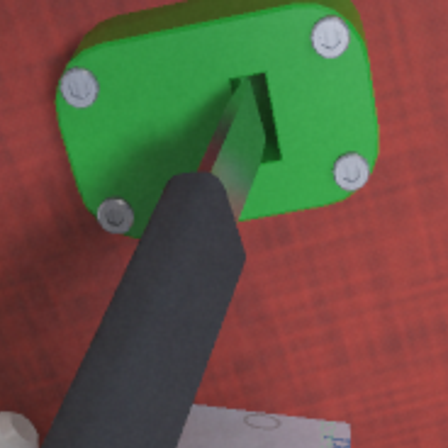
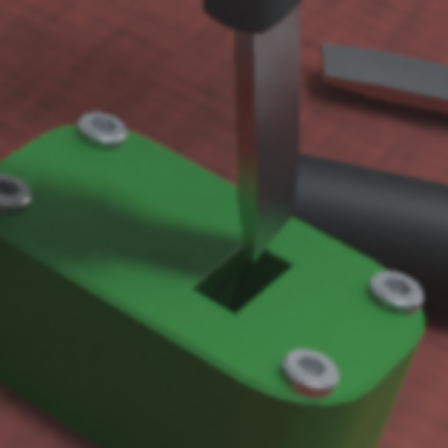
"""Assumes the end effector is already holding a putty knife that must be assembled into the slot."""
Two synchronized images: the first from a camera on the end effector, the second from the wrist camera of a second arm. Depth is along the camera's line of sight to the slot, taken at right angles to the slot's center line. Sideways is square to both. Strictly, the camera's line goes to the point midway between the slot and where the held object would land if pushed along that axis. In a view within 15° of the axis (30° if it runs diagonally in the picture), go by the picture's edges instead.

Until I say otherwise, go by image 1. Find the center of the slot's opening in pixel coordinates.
[255, 120]

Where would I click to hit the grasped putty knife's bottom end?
[254, 110]

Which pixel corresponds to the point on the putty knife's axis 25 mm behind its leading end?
[219, 194]

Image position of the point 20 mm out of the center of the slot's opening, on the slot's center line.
[251, 160]

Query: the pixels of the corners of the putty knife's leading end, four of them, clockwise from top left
[242, 81], [249, 79], [265, 138], [259, 139]

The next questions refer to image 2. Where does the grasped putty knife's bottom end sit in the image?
[269, 236]

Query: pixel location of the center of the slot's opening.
[243, 275]

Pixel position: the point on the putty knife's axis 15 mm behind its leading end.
[268, 128]

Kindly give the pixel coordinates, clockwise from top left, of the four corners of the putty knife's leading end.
[284, 212], [293, 215], [254, 261], [244, 258]

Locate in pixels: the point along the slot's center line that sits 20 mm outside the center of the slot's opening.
[290, 133]

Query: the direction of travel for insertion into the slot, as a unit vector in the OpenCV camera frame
[-0.15, 0.84, 0.53]

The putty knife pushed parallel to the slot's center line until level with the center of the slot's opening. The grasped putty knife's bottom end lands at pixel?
[259, 267]

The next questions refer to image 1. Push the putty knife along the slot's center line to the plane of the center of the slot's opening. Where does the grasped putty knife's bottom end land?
[255, 102]

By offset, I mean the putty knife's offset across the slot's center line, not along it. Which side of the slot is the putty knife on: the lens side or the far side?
the lens side

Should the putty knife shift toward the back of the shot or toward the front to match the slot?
Toward the back

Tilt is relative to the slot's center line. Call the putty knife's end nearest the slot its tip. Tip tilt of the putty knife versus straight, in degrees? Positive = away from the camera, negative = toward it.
-13°

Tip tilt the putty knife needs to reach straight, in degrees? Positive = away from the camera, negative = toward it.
+13°

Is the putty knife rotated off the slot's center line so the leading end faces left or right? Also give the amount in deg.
9 deg right

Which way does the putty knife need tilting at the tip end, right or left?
Left

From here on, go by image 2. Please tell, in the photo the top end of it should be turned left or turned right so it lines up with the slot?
right
